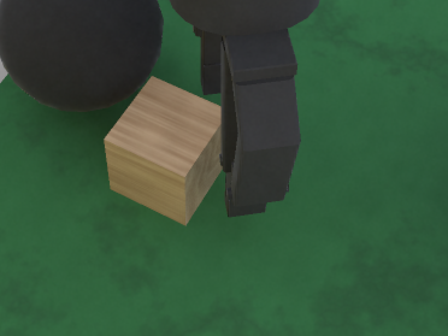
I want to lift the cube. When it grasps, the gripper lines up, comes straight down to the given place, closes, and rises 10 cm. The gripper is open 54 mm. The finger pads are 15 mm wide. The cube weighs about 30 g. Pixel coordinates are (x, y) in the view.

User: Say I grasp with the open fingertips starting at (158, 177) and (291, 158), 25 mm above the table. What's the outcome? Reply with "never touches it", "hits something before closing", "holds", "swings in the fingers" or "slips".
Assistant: hits something before closing
